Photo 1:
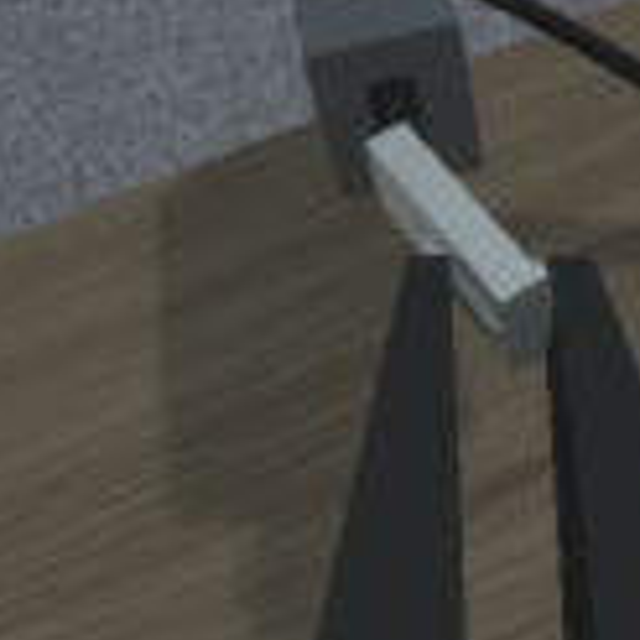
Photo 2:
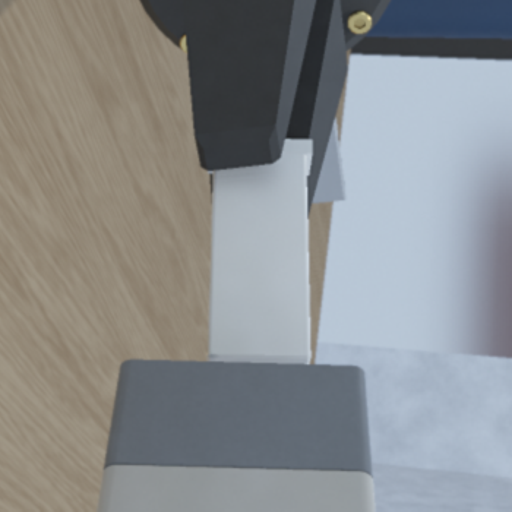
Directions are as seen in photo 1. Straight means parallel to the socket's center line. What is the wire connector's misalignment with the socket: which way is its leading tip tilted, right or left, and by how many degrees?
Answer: Left, 22 degrees
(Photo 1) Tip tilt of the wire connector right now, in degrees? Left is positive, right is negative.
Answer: +22°
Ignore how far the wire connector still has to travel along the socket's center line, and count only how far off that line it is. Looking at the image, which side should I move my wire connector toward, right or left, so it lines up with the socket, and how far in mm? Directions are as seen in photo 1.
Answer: Right, 2 mm
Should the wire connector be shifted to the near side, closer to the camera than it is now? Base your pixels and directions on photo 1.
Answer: No
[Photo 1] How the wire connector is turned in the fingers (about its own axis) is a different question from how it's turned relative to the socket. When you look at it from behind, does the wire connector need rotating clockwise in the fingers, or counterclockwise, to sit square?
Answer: clockwise
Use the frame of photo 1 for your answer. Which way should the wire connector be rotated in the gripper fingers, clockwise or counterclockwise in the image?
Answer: Clockwise
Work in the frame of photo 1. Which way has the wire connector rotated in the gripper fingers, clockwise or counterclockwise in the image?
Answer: Counterclockwise
